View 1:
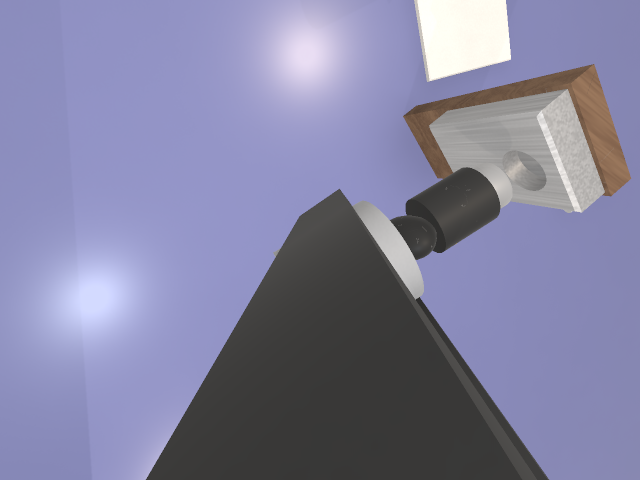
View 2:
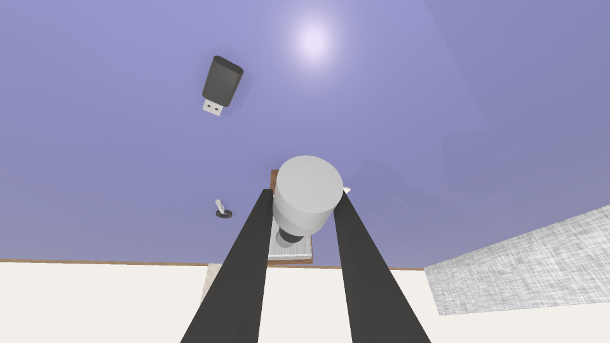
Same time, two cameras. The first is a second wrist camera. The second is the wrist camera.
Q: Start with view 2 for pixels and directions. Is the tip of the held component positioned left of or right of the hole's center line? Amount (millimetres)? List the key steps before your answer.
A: Tip at [290, 233], hole at [285, 237]
Gap along the axis ≈ 12.2 mm
Pushed straight in, it lands at [291, 238]
Its miss has a component of 5.2 px right
Scale that way ≈ 1.26 px/mm
Offset = 5.2 / 1.26 = 4.1 mm
Final answer: Right, 4.1 mm
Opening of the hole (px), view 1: [523, 171]
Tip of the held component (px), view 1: [493, 183]
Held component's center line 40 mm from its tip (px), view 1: [390, 247]
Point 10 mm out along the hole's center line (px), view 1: [501, 189]
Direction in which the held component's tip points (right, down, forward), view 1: [0.85, -0.51, 0.14]
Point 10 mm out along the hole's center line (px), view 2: [285, 232]
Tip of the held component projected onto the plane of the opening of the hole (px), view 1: [521, 160]

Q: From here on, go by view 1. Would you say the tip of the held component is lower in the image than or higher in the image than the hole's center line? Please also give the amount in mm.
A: Higher, 3.0 mm
